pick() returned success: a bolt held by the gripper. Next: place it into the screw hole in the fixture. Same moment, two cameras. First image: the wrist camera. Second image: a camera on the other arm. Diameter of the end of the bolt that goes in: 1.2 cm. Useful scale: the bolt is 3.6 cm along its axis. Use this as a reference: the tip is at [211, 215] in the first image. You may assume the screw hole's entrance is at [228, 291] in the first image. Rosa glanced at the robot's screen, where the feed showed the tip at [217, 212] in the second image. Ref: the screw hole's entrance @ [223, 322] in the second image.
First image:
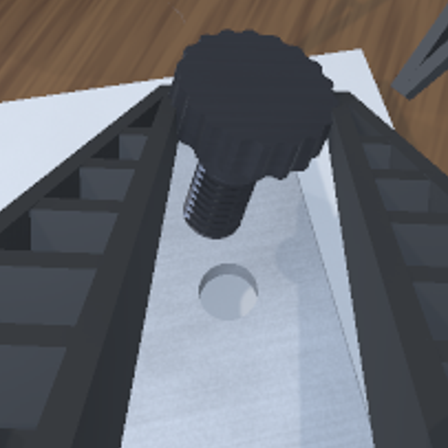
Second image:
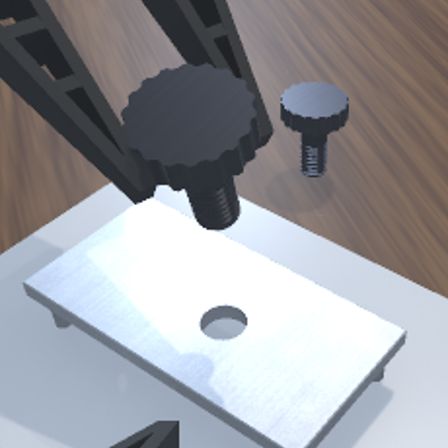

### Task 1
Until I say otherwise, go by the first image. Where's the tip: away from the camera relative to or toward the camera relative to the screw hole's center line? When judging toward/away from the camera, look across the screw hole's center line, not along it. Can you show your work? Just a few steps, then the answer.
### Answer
The first image: tip at [211, 215], screw hole at [228, 291]
The second image: tip at [217, 212], screw hole at [223, 322]
Let g be the gap along the axis, d the offset away from the first image's camera, and s the offset to the right in the first image
s ≈ -3.4 mm
In the first image it looks 13.8 mm out along the axis: 0.43 g + 0.9 d + 0.02 s = 13.8
In the second image it looks 27.8 mm out along the axis: 0.68 g - 0.61 d - 0.41 s = 27.8
Solving: g = 36.9 mm, d = -2.2 mm
Answer: toward
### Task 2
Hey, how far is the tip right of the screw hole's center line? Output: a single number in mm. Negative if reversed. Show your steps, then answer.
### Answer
Tip at [211, 215], screw hole at [228, 291]
Gap along the axis ≈ 37.0 mm
Pushed straight in, it lands at [213, 300]
Its miss has a component of 15.1 px left
Scale that way ≈ 4.41 px/mm
Offset = 15.1 / 4.41 = 3.4 mm
Answer: -3.4
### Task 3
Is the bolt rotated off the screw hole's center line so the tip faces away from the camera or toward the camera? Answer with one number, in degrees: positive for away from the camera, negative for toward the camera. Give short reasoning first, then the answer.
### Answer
Tip at [211, 215]
30 mm back along its center line: [249, 108]
If it were straight, that would be at [210, 124]
The difference has a component of 19.8 px away from the camera
At about 4.68 px/mm, that's 19.8 / 4.68 = 4.2 mm
Its back end leans asin(4.2 / 30) = 8° that way, so its tip points toward the camera
Answer: -8
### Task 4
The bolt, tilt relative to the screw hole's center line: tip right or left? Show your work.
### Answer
Tip at [211, 215]
30 mm back along its center line: [249, 108]
If it were straight, that would be at [210, 124]
The difference has a component of 39.6 px right
At about 5.75 px/mm, that's 39.6 / 5.75 = 6.9 mm
Its back end leans asin(6.9 / 30) = 13° that way, so its tip points left
Answer: left
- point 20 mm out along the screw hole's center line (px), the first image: [228, 247]
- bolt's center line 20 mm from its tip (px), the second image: [202, 161]
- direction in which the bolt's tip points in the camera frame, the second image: [0.04, 0.47, 0.88]
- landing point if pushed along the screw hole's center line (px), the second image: [228, 312]
